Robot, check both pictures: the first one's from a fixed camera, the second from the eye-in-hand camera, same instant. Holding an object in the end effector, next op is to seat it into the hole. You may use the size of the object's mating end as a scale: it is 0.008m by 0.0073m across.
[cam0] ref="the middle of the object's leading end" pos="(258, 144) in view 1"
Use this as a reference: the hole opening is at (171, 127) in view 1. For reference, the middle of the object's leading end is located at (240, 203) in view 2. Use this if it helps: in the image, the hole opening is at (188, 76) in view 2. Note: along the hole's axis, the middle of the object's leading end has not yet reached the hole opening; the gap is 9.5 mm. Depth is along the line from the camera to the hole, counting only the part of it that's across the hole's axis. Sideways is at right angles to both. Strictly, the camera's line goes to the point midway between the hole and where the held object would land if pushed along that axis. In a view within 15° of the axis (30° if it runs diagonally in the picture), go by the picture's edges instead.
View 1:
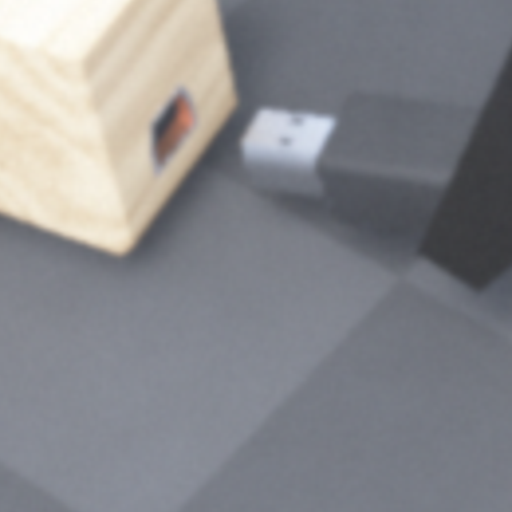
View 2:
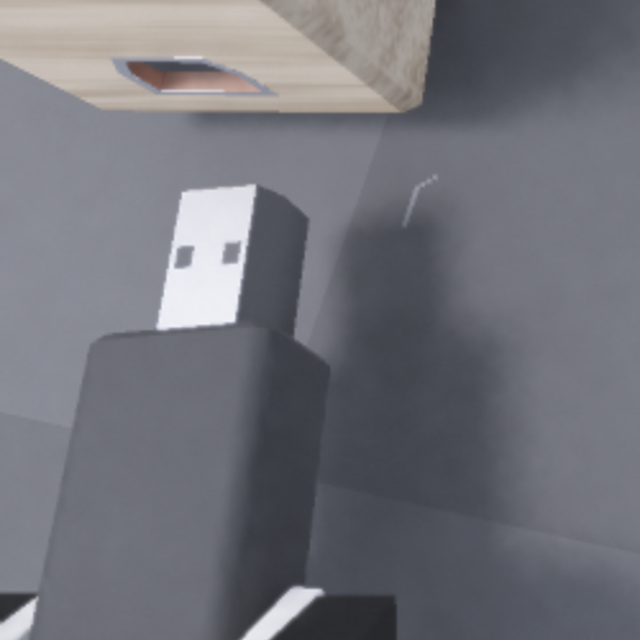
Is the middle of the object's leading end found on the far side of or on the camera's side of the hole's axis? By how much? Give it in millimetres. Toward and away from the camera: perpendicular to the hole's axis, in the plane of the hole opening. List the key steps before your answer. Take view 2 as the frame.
View 2: tip at (240, 203), hole at (188, 76)
View 1: tip at (258, 144), hole at (171, 127)
Let g be the gap along the axis, d the offset away from view 2's camera, and s the offset to the right in view 2
s ≈ 5.4 mm
In view 2 it looks 9.4 mm out along the axis: 0.96 g + 0.27 d - 0.01 s = 9.4
In view 1 it looks -1.6 mm across the axis (down is positive): 0.89 d - 0.46 s = -1.6
Solving: g = 9.6 mm, d = 1.0 mm
Answer: far side, 1.0 mm
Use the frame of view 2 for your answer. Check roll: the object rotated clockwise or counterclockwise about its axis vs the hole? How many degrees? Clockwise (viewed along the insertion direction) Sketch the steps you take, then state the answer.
Across its tip, its midline runs from (190, 207) to (291, 199)
Matched to the hole, that would run from (190, 207) to (291, 199)
So it's rolled about 0°
Answer: 0 deg
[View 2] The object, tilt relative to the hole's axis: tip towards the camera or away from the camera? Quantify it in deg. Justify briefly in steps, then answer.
If it were straight, the object would be seen about 79° from end-on
It's seen about 68° from end-on
Its back end leans 79 - 68 = 11° towards the camera, so its tip points away from the camera
Answer: away, 11 deg
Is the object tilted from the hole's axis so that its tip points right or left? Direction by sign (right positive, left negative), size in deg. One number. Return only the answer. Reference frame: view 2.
-1
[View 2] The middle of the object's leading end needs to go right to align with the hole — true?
no
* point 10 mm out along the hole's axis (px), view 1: (241, 151)
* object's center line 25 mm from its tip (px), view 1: (437, 170)
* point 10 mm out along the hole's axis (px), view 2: (164, 199)
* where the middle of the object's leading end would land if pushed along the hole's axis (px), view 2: (261, 90)
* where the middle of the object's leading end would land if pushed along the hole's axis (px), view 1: (192, 122)
